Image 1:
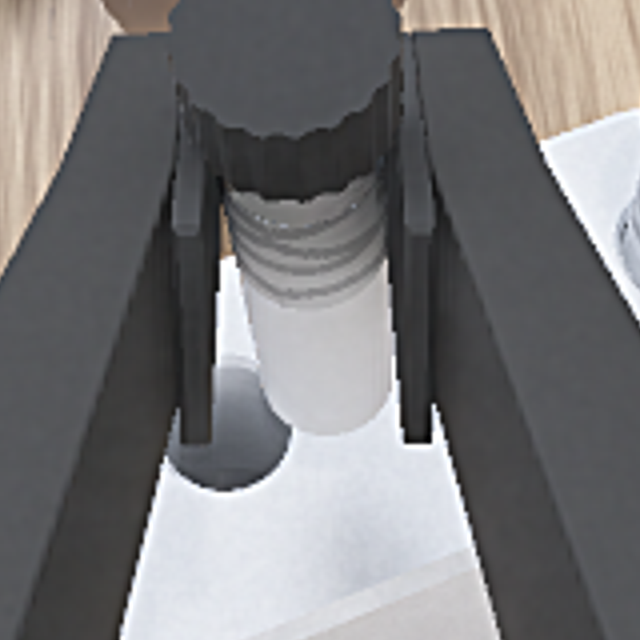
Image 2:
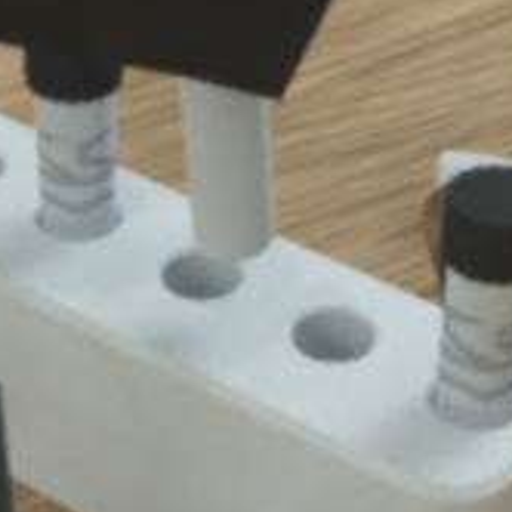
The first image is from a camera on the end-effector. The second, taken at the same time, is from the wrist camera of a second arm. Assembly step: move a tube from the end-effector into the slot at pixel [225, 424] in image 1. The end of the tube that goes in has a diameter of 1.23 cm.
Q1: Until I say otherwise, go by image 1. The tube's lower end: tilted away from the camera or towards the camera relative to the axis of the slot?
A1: away
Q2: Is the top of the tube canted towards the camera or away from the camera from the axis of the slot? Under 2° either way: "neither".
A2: towards
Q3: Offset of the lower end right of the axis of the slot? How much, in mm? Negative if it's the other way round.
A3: 9.9
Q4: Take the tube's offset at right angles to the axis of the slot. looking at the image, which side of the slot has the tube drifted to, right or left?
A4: right
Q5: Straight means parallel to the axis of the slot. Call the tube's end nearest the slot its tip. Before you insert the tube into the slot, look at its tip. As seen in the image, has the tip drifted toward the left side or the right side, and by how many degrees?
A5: The right side, 3 degrees
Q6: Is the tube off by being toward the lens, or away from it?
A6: Toward the lens, 0.6 mm.
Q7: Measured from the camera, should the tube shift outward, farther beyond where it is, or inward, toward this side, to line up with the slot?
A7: Outward
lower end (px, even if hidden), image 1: (328, 374)
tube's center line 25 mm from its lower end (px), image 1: (314, 267)
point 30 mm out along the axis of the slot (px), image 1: (212, 287)
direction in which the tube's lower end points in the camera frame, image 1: [0.08, 0.54, 0.84]
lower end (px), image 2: (234, 240)
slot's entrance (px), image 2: (201, 272)
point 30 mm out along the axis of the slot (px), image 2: (203, 108)
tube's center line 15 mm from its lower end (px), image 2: (228, 155)
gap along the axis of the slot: 12.2 mm
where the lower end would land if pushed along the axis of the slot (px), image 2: (232, 305)
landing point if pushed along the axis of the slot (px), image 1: (327, 425)
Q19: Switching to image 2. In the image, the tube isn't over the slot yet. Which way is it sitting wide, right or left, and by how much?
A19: Right, 5.0 mm
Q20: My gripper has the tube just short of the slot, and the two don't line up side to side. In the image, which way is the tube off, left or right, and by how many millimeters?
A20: Right, 5.0 mm
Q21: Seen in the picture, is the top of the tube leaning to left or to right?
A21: left
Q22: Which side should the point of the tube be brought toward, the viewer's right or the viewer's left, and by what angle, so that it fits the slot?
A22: The viewer's left, 5°
